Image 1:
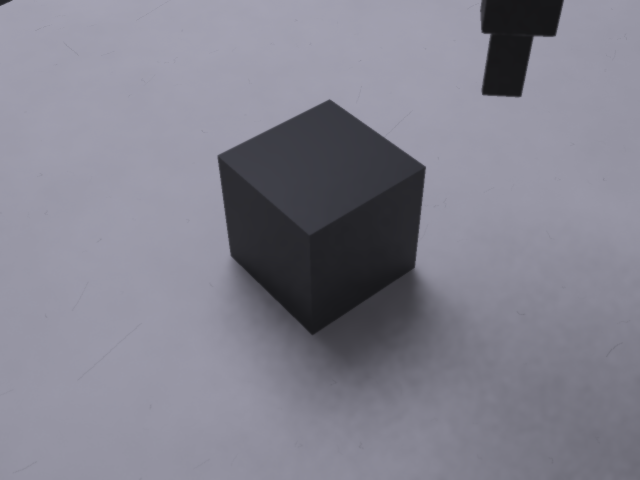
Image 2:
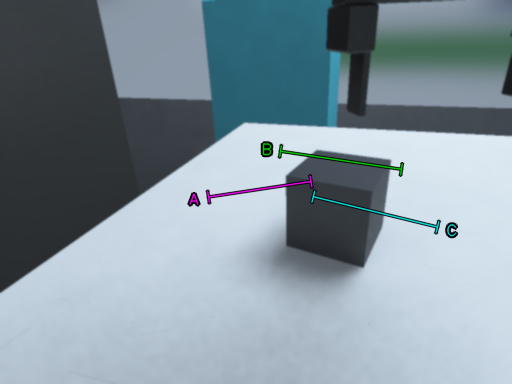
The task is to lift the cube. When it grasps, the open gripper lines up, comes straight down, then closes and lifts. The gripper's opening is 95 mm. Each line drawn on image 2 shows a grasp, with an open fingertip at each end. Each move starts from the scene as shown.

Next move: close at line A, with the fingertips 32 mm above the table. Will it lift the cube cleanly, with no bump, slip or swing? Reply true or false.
false

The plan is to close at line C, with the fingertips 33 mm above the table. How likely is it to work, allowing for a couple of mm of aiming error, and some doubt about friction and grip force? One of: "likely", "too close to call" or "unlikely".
unlikely
